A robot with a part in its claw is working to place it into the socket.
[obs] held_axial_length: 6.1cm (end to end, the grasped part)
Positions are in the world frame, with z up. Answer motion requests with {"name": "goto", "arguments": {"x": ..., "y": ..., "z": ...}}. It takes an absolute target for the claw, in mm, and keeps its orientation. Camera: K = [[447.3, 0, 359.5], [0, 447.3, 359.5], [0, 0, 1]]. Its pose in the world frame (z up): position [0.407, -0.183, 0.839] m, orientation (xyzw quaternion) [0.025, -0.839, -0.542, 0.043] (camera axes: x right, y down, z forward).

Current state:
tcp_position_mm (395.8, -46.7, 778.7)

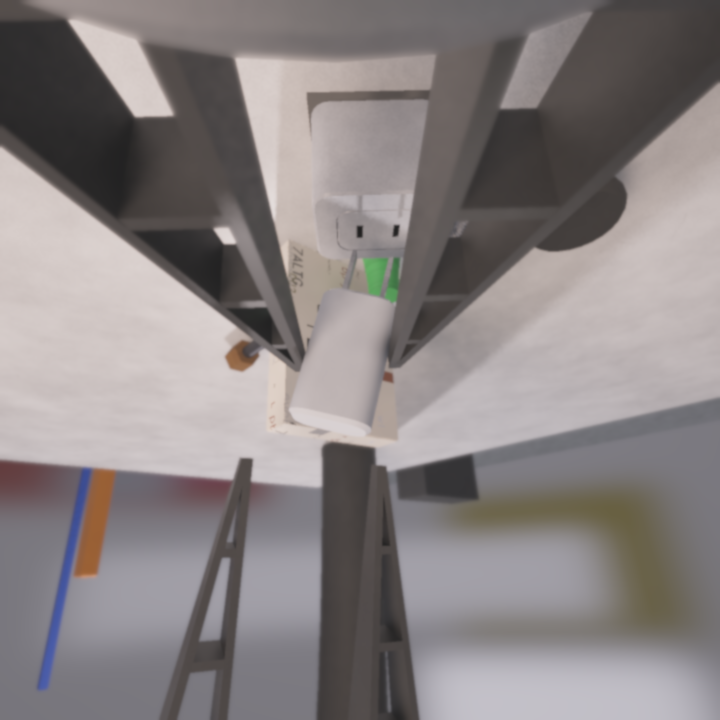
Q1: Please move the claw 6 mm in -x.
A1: {"name": "goto", "arguments": {"x": 389.8, "y": -46.7, "z": 778.7}}
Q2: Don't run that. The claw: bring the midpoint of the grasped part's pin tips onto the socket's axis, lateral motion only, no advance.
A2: {"name": "goto", "arguments": {"x": 393.9, "y": -49.8, "z": 778.9}}
